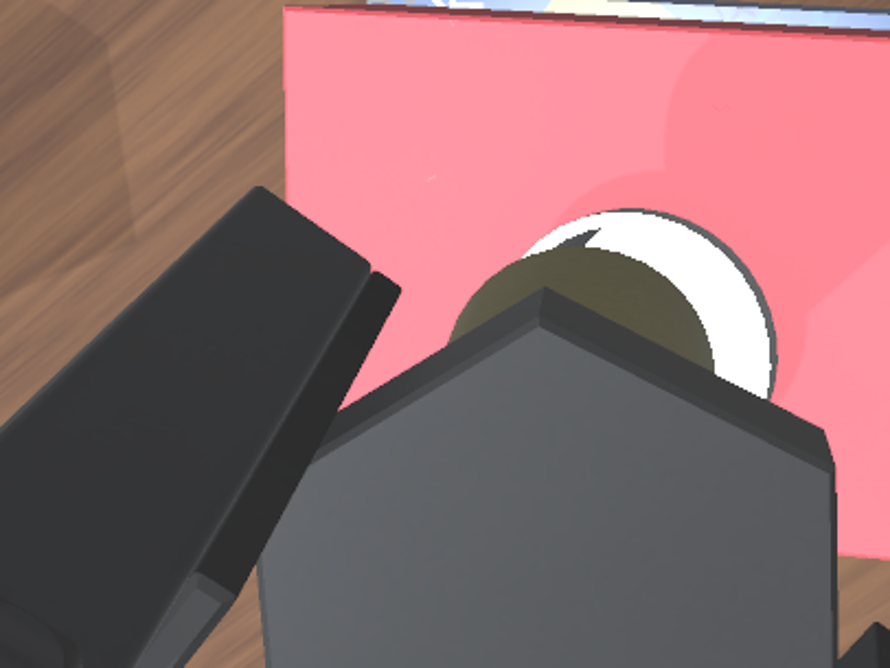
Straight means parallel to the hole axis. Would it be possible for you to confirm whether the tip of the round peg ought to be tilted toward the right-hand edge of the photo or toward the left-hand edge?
It ought to be tilted toward the right-hand edge.
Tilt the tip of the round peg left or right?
Right
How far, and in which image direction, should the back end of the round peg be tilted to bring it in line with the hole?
16° to the left
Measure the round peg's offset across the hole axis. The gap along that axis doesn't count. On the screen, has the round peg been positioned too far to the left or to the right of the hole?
It has been positioned too far to the left.
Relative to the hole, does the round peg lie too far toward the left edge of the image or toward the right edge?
It lies too far toward the left edge.
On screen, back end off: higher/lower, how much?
Lower, 4°
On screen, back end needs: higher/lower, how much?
Higher, 4°
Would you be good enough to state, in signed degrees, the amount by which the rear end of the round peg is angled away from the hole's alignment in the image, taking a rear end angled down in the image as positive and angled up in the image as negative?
+4°
